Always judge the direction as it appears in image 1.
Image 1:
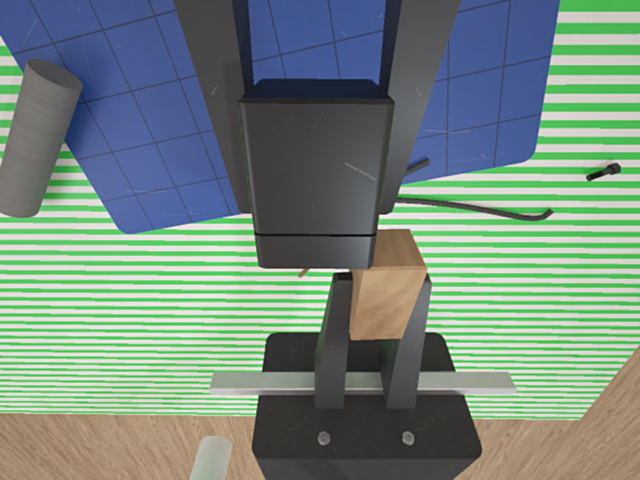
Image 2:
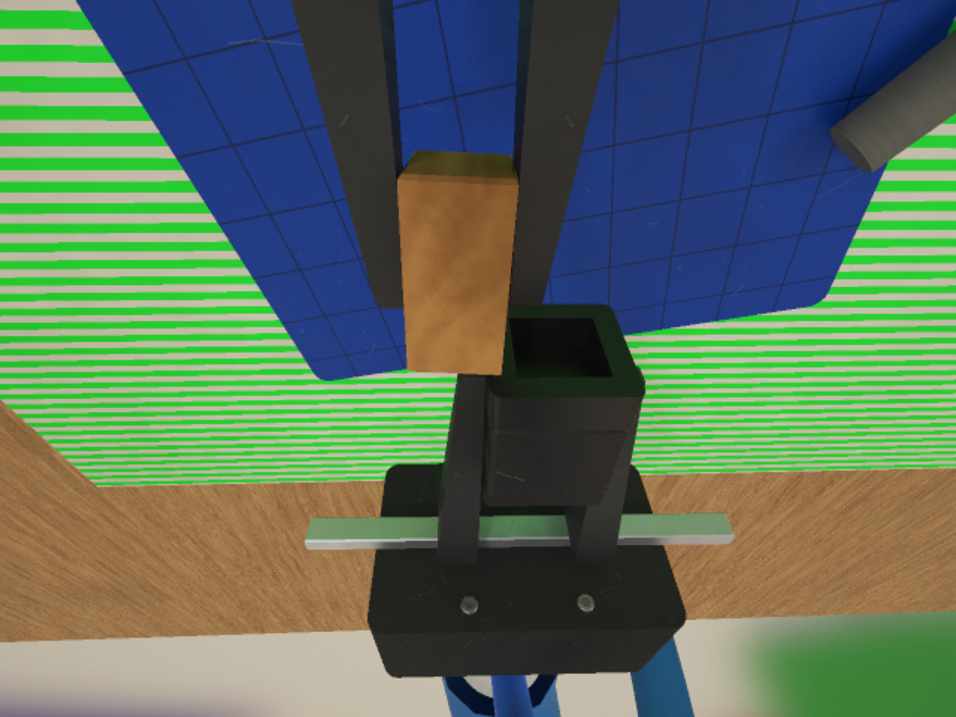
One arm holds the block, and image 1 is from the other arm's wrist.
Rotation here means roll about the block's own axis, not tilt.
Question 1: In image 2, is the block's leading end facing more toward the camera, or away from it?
Away
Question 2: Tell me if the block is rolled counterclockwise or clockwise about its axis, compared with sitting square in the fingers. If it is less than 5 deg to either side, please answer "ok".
ok
